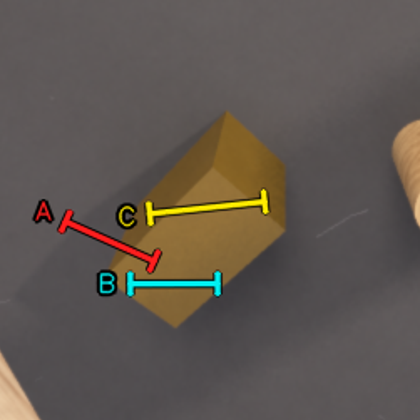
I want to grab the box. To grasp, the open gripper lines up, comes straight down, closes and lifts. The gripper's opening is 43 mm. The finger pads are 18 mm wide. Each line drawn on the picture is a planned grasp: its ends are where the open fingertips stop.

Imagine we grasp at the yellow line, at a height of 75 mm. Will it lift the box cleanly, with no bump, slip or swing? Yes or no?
No
